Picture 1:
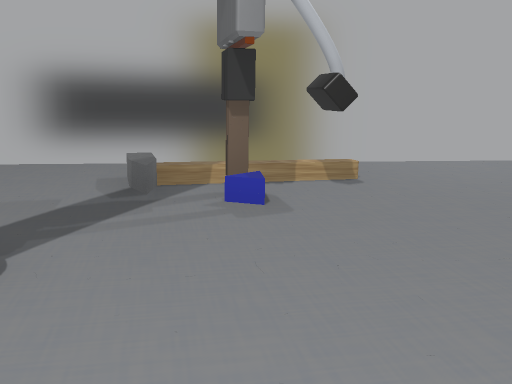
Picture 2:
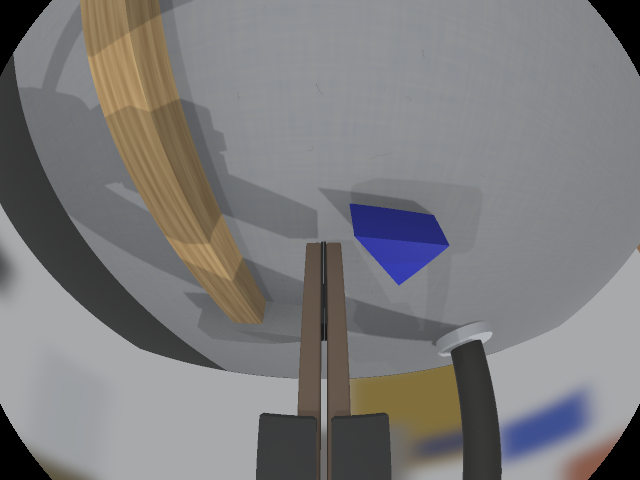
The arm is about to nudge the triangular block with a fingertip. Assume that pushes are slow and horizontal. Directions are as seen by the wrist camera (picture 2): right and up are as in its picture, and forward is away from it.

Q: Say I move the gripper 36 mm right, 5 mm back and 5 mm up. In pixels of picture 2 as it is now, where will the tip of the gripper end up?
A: (395, 246)

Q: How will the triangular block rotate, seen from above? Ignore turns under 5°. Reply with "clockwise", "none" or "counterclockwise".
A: clockwise

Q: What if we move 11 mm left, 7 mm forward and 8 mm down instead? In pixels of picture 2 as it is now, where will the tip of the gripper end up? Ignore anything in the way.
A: (302, 268)

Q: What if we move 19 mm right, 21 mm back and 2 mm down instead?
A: (370, 262)

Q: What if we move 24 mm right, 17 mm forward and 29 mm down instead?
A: (363, 300)
